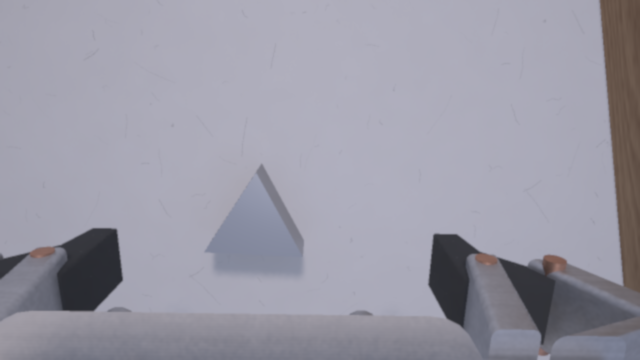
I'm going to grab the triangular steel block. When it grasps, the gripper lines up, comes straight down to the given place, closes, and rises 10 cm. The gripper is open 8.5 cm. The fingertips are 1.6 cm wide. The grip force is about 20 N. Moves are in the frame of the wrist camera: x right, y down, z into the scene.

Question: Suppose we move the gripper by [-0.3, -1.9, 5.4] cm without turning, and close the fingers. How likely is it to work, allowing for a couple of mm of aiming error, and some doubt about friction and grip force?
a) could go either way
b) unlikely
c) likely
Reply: a
